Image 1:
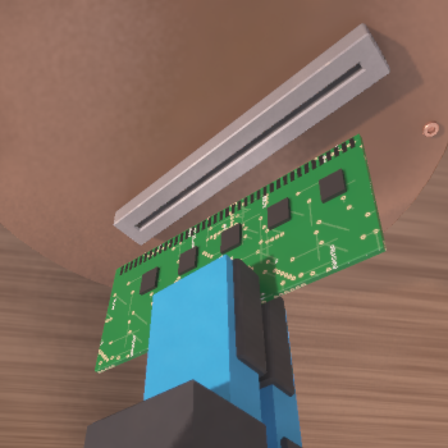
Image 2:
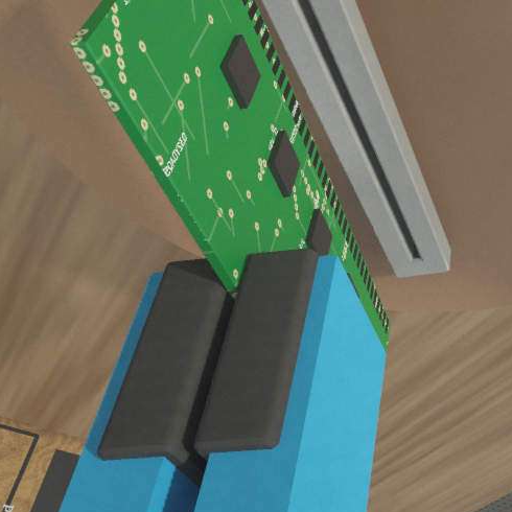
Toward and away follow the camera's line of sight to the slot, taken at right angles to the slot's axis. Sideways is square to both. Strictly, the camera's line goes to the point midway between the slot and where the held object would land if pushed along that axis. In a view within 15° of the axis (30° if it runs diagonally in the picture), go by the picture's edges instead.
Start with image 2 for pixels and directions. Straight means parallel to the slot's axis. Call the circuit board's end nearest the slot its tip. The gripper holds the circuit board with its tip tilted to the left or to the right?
The tip is tilted to the right.

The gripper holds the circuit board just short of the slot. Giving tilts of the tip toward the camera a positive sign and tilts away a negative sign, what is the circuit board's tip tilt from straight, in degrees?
-3°

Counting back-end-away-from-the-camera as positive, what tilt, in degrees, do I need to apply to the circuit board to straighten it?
3 degrees

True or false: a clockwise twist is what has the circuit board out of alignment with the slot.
True

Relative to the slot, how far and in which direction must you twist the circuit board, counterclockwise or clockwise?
Twist it 3° counterclockwise.

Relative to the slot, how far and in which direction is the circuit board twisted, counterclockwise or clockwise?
It's twisted 3° clockwise.

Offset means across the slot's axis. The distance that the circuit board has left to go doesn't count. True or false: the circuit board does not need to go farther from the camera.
False

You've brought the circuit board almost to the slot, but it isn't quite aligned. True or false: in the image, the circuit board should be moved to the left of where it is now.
False

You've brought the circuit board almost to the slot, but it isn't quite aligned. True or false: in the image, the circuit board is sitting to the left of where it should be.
True
